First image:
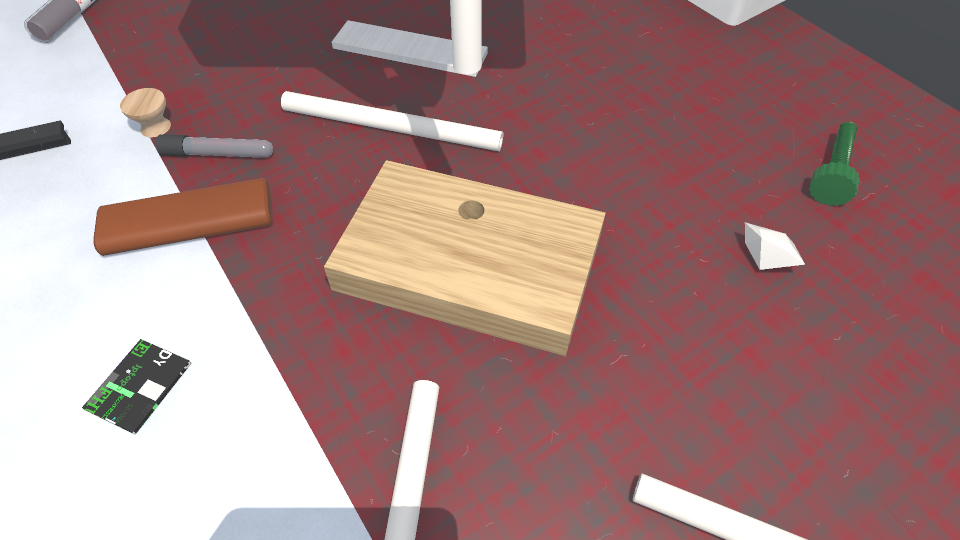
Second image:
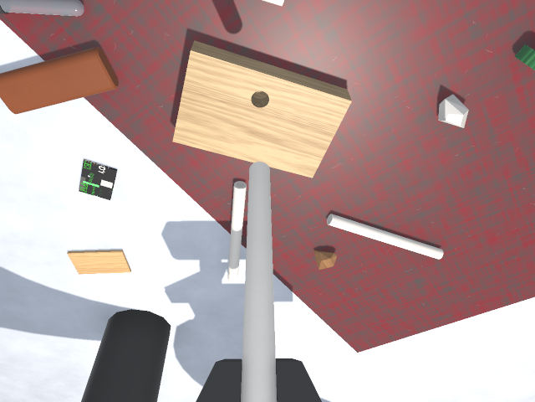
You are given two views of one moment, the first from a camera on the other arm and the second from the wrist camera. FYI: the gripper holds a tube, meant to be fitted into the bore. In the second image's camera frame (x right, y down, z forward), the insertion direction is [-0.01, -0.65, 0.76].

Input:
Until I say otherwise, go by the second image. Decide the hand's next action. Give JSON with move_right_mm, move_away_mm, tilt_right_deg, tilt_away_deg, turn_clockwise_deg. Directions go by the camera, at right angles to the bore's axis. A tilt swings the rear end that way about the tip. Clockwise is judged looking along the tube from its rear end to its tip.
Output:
{"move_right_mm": 0.3, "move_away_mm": 0.3, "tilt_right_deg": 0, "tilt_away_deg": 0, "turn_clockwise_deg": 0}

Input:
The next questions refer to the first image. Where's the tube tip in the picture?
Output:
[467, 65]

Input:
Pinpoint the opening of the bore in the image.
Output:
[471, 210]

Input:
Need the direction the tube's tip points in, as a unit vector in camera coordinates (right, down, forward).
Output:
[0.01, 0.59, 0.81]

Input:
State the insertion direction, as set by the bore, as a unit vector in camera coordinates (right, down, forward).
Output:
[0.00, 0.59, 0.81]

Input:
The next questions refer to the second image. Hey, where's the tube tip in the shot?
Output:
[259, 170]

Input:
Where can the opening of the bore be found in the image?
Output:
[260, 99]

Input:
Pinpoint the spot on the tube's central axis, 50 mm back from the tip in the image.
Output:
[259, 250]

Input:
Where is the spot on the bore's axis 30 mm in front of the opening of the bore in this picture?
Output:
[260, 124]

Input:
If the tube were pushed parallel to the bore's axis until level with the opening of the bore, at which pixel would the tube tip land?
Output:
[259, 99]

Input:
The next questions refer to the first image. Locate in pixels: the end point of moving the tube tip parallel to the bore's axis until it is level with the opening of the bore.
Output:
[470, 209]
